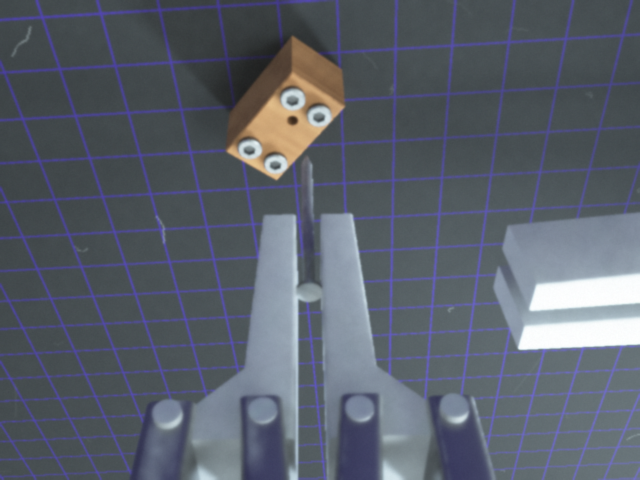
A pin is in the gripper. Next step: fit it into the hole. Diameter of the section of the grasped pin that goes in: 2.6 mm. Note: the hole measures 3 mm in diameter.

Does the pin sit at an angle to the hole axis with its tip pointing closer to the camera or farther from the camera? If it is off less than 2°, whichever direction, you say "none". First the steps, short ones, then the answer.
If it were straight, the pin would be seen about 37° from end-on
It's seen about 37° from end-on
Its rear end leans 37 - 37 = 0°
Final answer: none
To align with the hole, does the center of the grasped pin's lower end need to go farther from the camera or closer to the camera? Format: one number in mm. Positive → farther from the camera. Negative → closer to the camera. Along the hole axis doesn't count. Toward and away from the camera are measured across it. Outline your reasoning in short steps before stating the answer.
Tip at (306, 155), hole at (292, 120)
Gap along the axis ≈ 11.8 mm
Pushed straight in, it lands at (305, 128)
Its miss has a component of 7.8 px farther from the camera
Scale that way ≈ 3.18 px/mm
Offset = 7.8 / 3.18 = 2.5 mm
Final answer: -2.5
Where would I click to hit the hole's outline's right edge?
(298, 120)
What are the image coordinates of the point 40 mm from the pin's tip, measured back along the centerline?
(308, 270)
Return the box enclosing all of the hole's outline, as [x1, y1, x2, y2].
[286, 115, 298, 125]
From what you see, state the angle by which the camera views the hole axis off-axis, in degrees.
35°
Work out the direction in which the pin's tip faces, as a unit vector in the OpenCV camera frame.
[-0.03, -0.69, 0.72]
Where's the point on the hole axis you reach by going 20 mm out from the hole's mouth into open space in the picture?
(292, 168)
